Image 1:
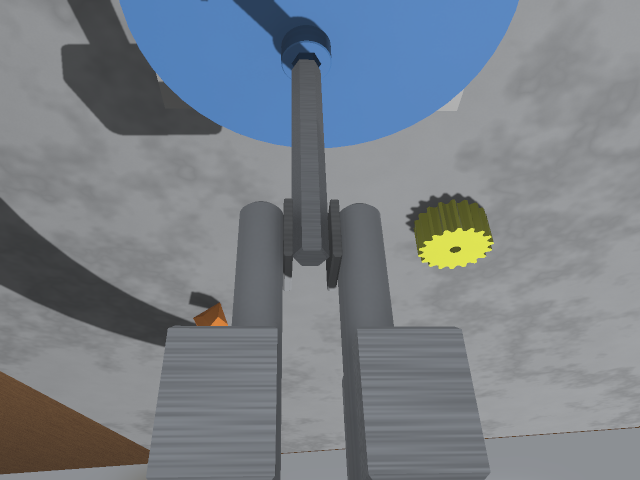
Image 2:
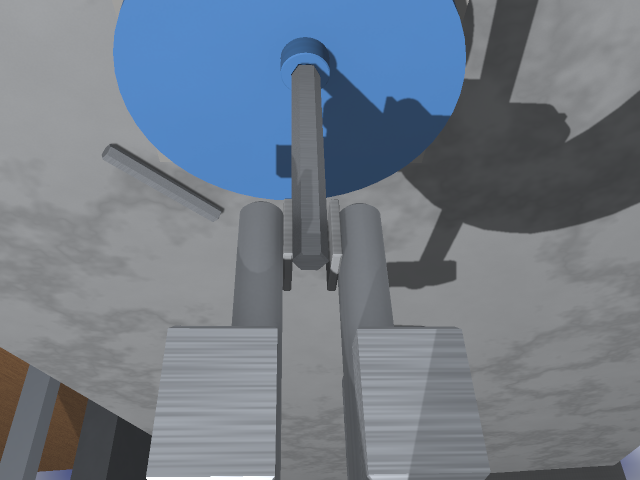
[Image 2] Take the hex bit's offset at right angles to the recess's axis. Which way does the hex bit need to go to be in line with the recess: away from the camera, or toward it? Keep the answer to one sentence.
It needs to go away from the camera.
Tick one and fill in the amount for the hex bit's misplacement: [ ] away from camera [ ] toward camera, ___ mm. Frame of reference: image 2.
Toward camera, 1 mm
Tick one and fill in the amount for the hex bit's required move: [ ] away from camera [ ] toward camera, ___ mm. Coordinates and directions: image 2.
Away from camera, 1 mm
